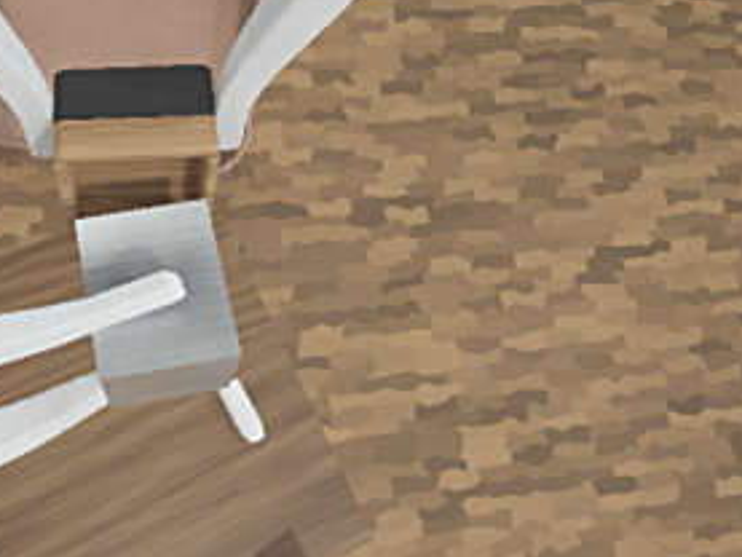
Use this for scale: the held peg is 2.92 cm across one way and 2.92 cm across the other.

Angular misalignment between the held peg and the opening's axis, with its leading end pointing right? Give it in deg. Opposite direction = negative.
-7

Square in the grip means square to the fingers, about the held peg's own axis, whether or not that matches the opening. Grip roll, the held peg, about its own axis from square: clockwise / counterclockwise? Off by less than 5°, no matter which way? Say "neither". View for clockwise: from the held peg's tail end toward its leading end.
clockwise

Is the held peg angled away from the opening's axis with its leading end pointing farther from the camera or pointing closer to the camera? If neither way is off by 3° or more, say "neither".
neither

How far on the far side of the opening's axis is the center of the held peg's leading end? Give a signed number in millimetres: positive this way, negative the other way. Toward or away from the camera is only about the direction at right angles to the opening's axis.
6.5

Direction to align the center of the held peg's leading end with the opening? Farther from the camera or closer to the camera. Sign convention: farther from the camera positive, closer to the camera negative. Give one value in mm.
-6.5

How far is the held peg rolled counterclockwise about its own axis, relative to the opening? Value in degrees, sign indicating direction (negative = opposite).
1

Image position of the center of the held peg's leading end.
[142, 238]

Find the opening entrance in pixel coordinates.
[138, 195]

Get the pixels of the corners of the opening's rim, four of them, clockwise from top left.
[66, 164], [206, 159], [198, 222], [80, 227]

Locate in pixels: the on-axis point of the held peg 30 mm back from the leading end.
[165, 357]

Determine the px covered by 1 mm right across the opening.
4.3

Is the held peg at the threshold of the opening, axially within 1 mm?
no

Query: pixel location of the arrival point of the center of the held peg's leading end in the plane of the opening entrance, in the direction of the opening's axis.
[141, 208]

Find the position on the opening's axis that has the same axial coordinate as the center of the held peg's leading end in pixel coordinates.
[139, 226]
